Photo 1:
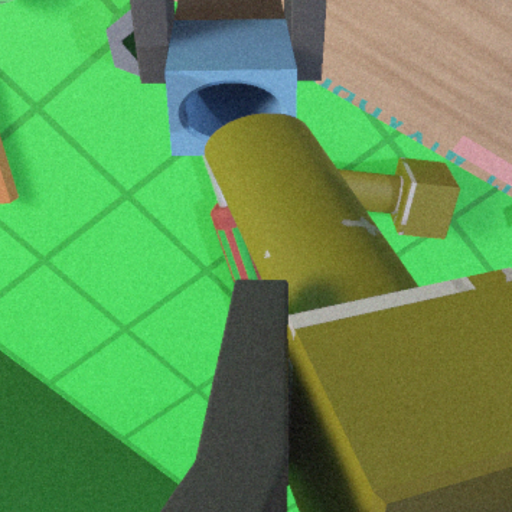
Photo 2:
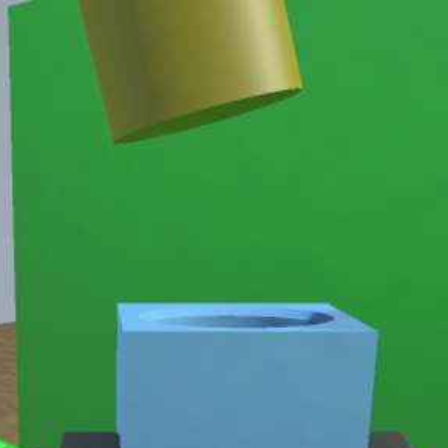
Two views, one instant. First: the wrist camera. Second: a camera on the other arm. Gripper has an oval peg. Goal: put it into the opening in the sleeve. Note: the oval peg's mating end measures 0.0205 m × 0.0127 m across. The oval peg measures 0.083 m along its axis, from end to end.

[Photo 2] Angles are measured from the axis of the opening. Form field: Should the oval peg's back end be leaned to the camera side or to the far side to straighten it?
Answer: The back end should be leaned 4° to the camera side.
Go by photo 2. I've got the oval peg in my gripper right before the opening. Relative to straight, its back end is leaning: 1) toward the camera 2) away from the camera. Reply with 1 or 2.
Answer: 2
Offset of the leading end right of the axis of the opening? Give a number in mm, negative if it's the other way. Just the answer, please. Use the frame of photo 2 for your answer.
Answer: -4.0
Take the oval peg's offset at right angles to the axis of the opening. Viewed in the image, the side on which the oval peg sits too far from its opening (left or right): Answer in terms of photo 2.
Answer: Left
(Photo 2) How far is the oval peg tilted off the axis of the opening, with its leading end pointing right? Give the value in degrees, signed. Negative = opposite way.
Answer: 15
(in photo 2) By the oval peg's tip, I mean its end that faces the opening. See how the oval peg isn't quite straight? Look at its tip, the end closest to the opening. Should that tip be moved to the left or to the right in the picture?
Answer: Left
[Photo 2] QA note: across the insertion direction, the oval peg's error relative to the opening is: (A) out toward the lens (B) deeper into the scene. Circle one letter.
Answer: A
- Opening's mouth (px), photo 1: (232, 113)
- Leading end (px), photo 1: (258, 144)
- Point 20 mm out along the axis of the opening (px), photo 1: (233, 156)
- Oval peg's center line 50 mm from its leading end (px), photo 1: (365, 329)
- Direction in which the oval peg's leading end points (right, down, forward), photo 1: [-0.33, -0.60, 0.73]
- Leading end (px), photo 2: (206, 117)
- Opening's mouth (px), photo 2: (235, 316)
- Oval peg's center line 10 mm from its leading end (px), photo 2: (183, 20)
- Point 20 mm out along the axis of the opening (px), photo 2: (243, 136)
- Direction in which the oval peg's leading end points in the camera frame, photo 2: [0.25, 0.96, 0.15]
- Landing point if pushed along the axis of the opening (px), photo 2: (199, 321)
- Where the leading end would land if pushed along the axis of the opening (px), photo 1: (254, 98)
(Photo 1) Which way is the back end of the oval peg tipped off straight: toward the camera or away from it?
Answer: The back end is tipped away from the camera.
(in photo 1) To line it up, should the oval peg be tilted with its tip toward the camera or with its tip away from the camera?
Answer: Tilt it 7° with its tip away from the camera.
